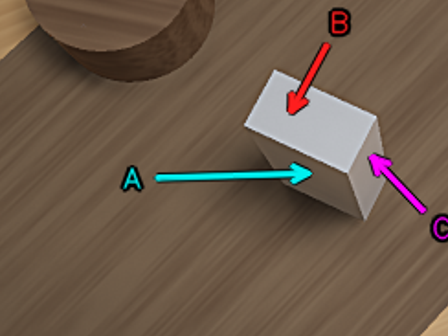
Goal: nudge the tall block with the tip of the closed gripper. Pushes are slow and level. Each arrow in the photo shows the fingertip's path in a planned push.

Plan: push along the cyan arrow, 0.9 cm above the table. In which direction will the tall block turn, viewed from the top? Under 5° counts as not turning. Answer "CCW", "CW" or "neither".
neither
